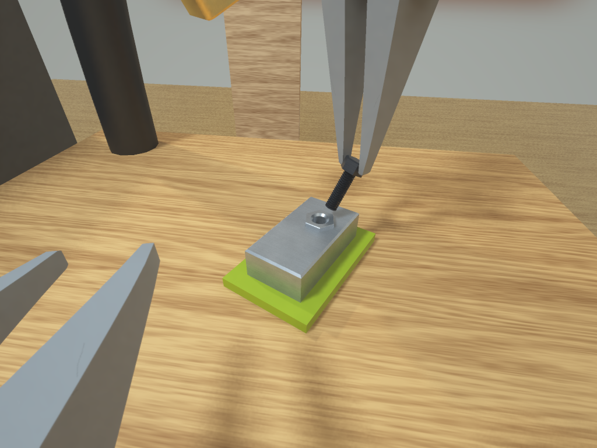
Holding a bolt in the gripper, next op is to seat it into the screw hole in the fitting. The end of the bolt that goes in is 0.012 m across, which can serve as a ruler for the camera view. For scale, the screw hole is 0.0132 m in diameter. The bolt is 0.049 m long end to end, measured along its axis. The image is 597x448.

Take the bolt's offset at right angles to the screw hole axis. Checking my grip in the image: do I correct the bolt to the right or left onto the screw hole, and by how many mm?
Left, 9.0 mm
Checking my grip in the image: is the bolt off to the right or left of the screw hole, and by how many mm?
Right, 9.0 mm
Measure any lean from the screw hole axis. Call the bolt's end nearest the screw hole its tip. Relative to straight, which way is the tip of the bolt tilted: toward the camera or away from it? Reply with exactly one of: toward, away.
toward
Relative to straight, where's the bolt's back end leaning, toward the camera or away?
It's leaning away from the camera.
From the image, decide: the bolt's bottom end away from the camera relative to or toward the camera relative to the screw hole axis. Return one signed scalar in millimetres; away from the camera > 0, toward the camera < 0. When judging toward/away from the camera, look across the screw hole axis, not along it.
+9.6
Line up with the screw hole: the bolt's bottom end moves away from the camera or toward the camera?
toward
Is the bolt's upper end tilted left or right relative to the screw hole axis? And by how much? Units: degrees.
right, 23 deg
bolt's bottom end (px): (330, 207)
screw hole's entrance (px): (319, 218)
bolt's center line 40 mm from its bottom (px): (351, 169)
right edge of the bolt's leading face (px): (336, 210)
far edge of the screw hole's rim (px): (320, 214)
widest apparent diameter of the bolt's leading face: 12 px
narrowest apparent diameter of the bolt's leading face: 4 px
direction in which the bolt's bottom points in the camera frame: [-0.42, 0.81, 0.41]
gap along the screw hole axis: 6.5 mm
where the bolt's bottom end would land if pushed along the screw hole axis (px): (330, 213)
